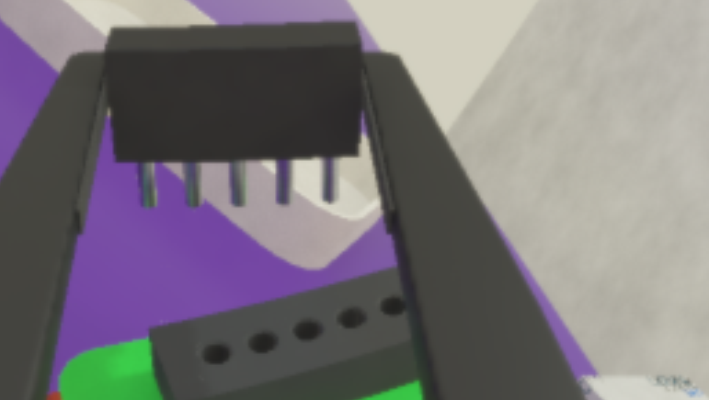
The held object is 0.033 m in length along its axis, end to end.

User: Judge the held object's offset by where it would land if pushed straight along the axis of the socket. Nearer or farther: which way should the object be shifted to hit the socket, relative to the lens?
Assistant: Nearer
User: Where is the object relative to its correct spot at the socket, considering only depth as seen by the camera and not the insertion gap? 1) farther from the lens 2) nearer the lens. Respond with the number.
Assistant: 1
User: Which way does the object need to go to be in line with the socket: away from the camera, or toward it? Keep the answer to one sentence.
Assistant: It needs to go toward the camera.
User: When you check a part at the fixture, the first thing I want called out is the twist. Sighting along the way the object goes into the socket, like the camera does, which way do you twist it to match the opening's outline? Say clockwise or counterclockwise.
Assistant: counterclockwise
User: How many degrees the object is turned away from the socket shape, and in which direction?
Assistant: 18° clockwise
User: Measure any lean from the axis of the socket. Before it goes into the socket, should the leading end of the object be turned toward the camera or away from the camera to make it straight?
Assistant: away
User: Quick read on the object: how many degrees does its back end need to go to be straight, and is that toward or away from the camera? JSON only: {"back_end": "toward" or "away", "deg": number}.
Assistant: {"back_end": "toward", "deg": 3}
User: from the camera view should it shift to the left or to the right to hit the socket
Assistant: to the right
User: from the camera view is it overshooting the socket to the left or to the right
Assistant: to the left
